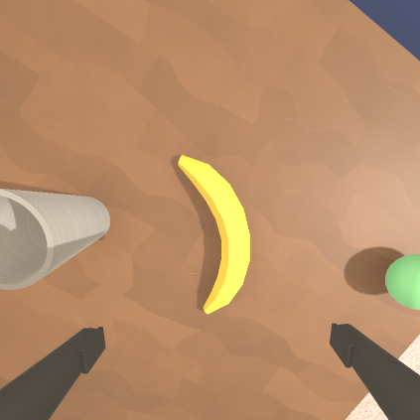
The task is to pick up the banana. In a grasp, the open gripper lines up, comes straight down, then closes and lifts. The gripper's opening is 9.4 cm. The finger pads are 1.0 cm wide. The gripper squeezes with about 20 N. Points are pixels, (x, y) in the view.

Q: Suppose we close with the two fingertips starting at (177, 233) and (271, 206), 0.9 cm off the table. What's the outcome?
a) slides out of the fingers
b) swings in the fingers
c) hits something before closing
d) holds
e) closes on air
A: d
